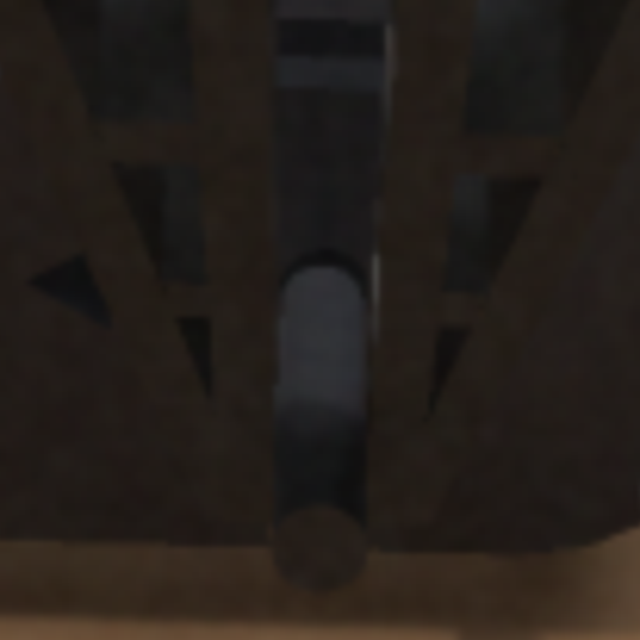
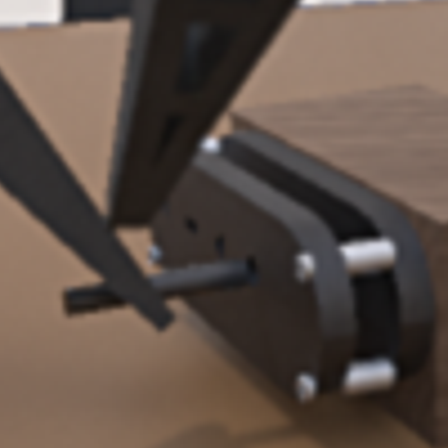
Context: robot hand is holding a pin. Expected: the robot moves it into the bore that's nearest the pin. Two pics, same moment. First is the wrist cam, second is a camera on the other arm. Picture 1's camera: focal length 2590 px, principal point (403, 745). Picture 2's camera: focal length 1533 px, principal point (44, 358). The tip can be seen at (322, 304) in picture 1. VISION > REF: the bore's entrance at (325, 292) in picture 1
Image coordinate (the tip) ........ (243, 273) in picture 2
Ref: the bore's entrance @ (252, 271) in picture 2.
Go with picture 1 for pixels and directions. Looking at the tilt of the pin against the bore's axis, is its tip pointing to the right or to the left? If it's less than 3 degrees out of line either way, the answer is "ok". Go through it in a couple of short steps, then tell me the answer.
Tip at (322, 304)
30 mm back along its center line: (320, 509)
If it were straight, that would be at (316, 509)
The difference has a component of 3.5 px to the right
At about 17.58 px/mm, that's 3.5 / 17.58 = 0.2 mm
Its back end leans asin(0.2 / 30) = 0° that way
So: ok

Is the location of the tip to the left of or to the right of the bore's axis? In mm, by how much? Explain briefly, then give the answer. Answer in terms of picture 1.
Tip at (322, 304), bore at (325, 292)
Gap along the axis ≈ 1.8 mm
Pushed straight in, it lands at (322, 293)
Its miss has a component of 2.7 px to the left
Scale that way ≈ 14.88 px/mm
Offset = 2.7 / 14.88 = 0.2 mm
So: left, 0.2 mm
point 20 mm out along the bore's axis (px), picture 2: (151, 288)
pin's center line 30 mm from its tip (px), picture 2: (91, 298)
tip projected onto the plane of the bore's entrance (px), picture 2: (252, 271)

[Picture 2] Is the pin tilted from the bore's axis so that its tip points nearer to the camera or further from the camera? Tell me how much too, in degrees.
0 degrees

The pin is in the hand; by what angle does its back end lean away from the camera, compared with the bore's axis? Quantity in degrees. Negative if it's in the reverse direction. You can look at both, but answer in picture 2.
0
